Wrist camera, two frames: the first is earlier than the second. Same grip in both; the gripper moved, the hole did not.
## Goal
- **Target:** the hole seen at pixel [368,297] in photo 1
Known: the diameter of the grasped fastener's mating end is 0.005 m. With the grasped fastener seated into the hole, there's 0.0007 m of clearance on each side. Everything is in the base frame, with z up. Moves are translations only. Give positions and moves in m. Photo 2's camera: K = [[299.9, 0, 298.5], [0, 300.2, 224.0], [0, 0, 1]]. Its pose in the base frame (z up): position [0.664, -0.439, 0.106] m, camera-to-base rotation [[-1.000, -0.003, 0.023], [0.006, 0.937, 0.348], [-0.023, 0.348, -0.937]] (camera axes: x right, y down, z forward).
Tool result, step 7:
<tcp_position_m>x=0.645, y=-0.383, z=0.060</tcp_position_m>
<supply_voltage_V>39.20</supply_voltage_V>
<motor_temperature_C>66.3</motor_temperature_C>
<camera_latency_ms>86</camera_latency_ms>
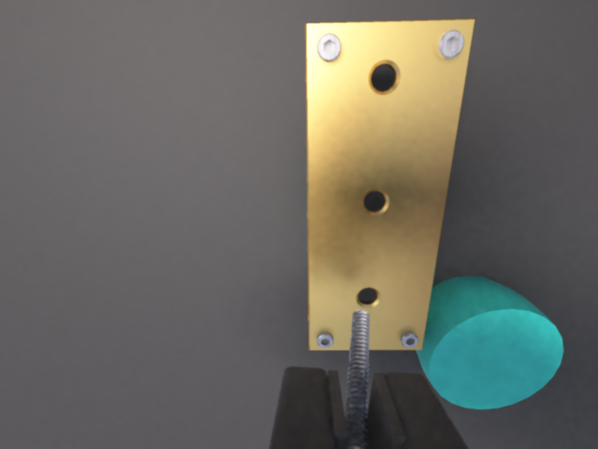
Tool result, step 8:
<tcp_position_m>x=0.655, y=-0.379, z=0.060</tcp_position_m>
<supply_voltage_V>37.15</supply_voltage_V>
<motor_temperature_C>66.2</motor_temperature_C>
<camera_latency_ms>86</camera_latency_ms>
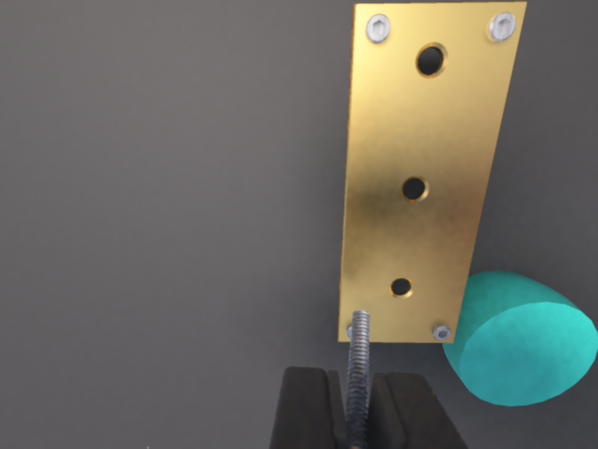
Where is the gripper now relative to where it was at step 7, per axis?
x=0.010, y=0.004, z=0.000
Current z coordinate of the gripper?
0.060
